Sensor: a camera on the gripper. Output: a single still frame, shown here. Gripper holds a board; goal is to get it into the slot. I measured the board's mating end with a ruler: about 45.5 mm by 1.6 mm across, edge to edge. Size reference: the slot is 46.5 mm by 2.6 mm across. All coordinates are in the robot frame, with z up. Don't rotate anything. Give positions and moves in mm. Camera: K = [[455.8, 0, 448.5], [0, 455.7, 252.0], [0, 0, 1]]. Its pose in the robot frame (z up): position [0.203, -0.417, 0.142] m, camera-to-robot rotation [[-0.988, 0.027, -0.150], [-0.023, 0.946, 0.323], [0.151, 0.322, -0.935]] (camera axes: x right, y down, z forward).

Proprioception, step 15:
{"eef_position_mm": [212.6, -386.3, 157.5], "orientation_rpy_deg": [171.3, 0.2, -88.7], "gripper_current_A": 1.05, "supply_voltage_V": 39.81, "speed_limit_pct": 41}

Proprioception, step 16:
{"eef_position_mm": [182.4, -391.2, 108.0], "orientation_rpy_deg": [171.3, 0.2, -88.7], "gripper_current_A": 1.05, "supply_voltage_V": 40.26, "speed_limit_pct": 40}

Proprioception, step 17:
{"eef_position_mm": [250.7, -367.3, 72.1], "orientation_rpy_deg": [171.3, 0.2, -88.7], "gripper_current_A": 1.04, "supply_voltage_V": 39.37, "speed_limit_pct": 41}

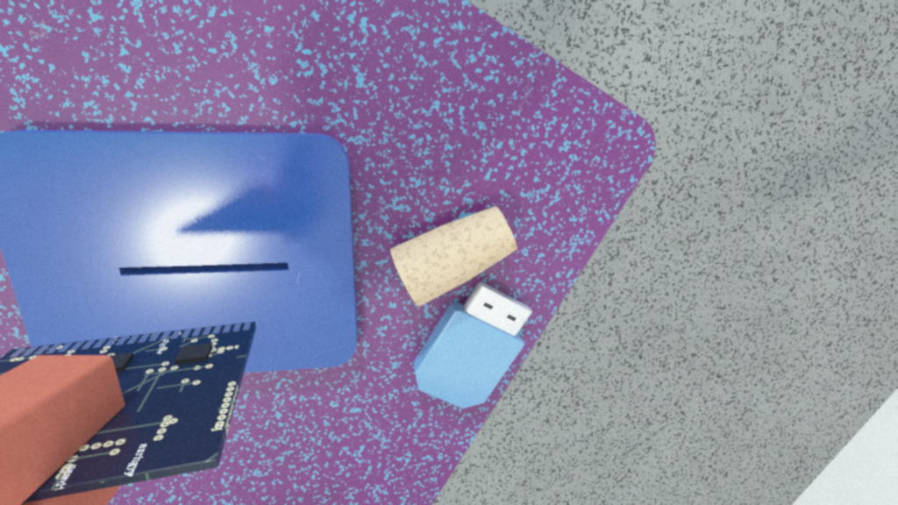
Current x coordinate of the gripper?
250.7
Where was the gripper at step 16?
[182.4, -391.2, 108.0]
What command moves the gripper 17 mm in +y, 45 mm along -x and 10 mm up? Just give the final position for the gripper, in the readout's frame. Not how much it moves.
[205.7, -350.3, 82.1]
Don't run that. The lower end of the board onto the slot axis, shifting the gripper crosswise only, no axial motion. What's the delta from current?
[0.0, -0.4, 0.0]
